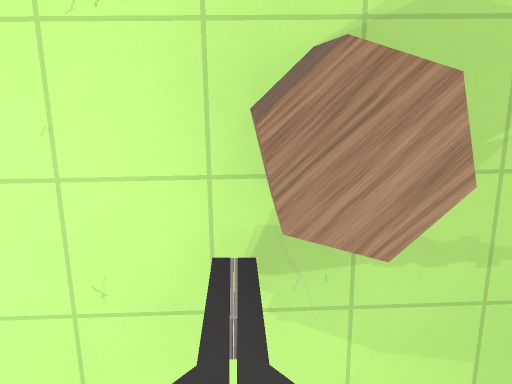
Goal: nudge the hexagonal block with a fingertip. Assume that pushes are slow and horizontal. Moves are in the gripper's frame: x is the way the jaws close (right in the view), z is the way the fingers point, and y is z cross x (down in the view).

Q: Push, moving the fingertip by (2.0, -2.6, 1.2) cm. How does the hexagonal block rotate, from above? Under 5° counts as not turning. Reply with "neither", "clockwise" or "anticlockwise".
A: neither

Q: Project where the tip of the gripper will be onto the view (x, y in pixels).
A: (307, 183)

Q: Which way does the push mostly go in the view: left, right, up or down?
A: up
